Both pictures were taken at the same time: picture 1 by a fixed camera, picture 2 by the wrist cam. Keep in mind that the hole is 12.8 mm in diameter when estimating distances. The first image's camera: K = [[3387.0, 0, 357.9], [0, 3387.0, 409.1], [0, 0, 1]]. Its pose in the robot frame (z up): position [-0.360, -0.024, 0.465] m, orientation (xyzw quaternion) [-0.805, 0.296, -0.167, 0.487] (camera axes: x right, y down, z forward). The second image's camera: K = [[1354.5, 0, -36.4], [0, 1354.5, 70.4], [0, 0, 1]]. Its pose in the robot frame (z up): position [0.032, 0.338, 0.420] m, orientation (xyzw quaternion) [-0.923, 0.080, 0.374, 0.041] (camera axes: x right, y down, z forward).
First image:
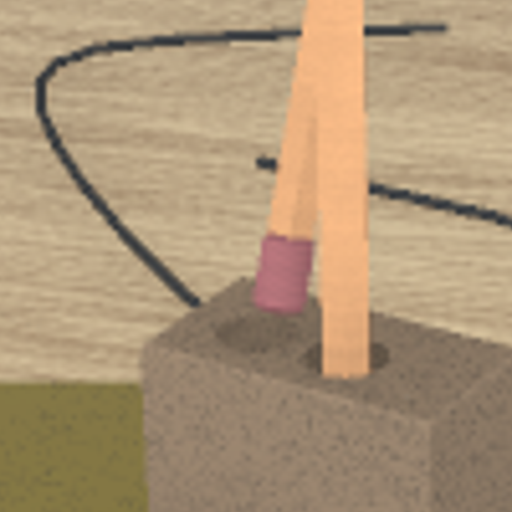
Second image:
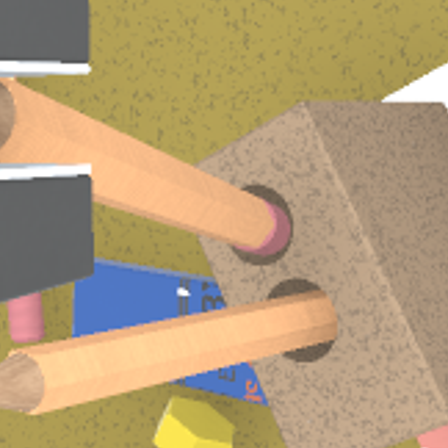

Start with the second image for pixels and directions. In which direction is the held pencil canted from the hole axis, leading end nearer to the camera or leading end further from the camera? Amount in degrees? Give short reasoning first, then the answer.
Leading end at [265, 229]
50 mm back along its center line: [172, 193]
If it were straight, that would be at [52, 256]
The difference has a component of 110.4 px nearer to the camera
At about 6.41 px/mm, that's 110.4 / 6.41 = 17.2 mm
Its back end leans asin(17.2 / 50) = 20° that way, so its leading end points further from the camera
So: Further, 20°

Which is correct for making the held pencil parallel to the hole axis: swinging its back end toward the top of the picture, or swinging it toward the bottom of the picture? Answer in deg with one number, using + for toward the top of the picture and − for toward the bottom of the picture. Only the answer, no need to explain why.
-7

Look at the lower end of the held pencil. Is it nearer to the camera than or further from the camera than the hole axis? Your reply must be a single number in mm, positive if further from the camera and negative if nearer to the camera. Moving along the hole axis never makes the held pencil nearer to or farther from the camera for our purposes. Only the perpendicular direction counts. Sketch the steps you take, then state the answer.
The second image: leading end at [265, 229], hole at [257, 225]
The first image: leading end at [277, 311], hole at [258, 333]
Let g be the gap along the axis, d the offset away from the second image's camera, and s the offset downward in the second image
s ≈ 0.8 mm
In the second image it looks -1.1 mm out along the axis: 0.53 g + 0.85 d = -1.1
In the first image it looks 3.3 mm out along the axis: 0.89 g - 0.27 d - 0.36 s = 3.3
Solving: g = 3.1 mm, d = -3.2 mm
So: -3.2

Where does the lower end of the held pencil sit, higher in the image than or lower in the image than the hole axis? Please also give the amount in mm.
Lower, 0.8 mm
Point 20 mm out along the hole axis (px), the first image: [253, 212]
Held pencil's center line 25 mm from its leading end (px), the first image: [305, 147]
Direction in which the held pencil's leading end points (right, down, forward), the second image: [0.42, 0.19, 0.89]
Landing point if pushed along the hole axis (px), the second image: [275, 228]
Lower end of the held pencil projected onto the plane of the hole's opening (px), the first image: [277, 329]

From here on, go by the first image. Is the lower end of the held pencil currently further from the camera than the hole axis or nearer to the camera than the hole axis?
Further

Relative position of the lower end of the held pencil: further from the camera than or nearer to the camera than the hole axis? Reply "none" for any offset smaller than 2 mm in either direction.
none

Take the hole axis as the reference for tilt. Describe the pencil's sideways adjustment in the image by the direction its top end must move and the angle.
Left, 12°

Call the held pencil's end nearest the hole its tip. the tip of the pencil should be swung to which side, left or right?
right
